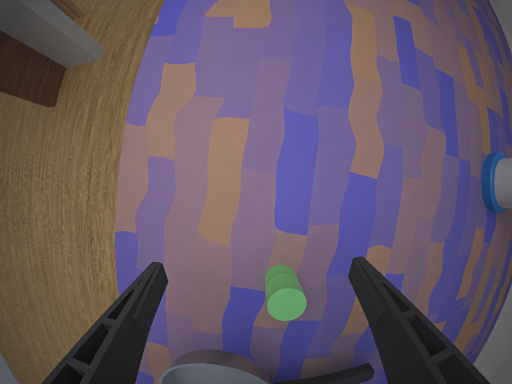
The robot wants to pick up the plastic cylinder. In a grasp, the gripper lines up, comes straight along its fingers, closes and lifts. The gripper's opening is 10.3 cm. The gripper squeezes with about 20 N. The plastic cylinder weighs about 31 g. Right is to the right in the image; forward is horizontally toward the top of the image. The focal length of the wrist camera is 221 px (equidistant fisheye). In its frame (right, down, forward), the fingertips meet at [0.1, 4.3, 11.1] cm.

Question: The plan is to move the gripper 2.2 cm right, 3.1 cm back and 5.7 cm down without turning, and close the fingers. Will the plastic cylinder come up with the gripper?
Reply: Yes

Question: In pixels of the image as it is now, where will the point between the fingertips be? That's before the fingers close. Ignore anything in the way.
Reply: [284, 280]

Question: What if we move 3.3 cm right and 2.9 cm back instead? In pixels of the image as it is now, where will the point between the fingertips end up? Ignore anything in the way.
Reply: [314, 315]

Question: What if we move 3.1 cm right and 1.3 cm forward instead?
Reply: [316, 249]

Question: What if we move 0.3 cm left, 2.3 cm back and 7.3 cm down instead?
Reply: [253, 264]

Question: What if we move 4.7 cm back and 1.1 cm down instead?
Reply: [257, 330]

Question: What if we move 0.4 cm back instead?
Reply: [258, 281]

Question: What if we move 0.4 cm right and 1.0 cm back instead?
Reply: [264, 291]

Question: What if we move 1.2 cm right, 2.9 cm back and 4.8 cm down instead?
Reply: [273, 282]

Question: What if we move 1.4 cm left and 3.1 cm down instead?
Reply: [237, 255]
